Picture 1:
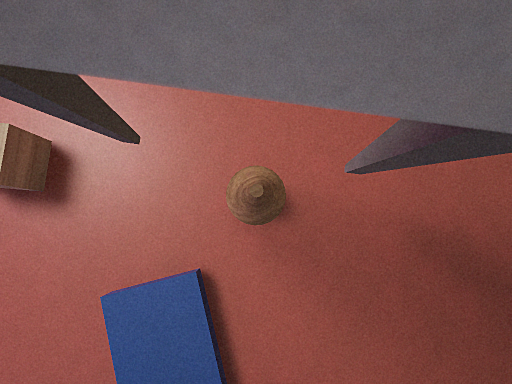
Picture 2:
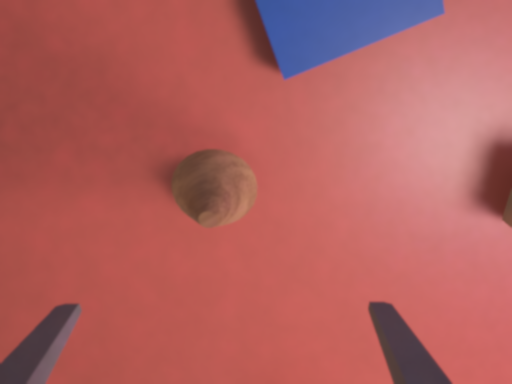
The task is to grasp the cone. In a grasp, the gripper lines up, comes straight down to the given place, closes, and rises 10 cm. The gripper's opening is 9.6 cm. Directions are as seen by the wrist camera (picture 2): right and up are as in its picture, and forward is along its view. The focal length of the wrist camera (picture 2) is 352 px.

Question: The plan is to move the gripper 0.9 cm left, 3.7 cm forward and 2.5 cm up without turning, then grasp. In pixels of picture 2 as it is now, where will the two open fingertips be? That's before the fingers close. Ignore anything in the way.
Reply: [102, 222] and [320, 221]

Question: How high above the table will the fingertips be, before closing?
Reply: 1.9 cm

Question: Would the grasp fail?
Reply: Yes.

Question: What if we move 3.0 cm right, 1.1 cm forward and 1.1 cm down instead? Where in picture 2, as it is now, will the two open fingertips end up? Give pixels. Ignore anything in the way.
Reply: [179, 327] and [441, 325]

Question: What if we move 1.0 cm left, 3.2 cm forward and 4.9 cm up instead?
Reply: [94, 167] and [319, 166]
